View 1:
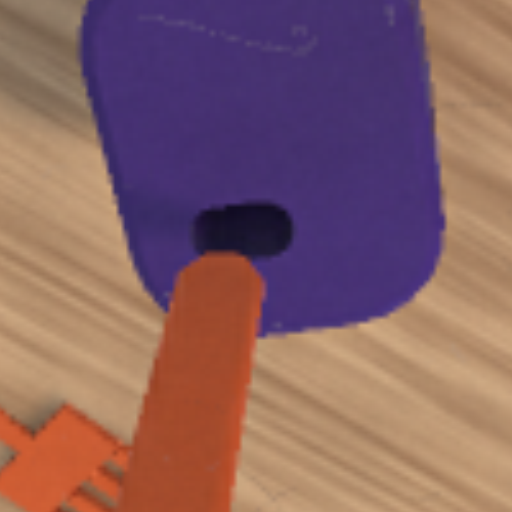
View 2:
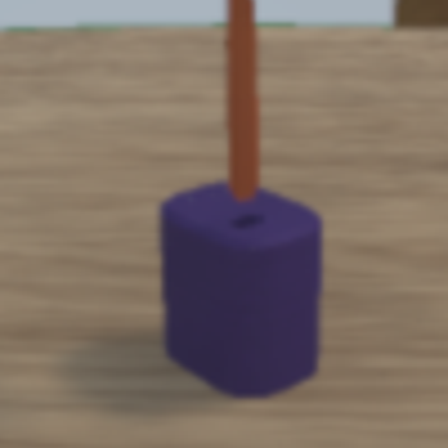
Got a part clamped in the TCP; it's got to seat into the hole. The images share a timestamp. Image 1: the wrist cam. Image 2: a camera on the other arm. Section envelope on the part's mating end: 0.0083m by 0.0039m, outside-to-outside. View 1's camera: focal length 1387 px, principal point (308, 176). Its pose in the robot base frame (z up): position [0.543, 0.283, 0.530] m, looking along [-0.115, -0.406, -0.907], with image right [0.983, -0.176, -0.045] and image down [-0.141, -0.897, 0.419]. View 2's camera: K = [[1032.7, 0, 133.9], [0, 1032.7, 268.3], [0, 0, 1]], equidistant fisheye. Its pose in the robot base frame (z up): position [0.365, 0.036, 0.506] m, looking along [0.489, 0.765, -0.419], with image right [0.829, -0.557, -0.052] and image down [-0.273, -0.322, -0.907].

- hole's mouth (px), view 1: (241, 232)
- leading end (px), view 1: (224, 264)
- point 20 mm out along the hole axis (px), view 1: (221, 337)
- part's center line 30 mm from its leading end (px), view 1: (185, 450)
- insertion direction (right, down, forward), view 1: [0.05, -0.42, 0.91]
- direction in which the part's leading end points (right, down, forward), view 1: [0.05, -0.42, 0.91]
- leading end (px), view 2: (244, 198)
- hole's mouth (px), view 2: (248, 220)
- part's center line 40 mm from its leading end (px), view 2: (241, 41)
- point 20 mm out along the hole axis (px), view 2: (247, 145)
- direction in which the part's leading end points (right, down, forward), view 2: [0.05, 0.91, 0.42]
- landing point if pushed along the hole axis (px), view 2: (244, 221)
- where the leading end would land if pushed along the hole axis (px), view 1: (230, 234)
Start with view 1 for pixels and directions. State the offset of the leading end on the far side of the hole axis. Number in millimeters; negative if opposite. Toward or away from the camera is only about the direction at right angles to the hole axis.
0.4
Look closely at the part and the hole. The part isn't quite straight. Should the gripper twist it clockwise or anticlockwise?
anticlockwise
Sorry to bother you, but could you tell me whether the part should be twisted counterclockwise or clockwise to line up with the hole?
Counterclockwise
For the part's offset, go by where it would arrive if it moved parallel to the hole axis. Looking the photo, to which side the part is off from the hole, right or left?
Left
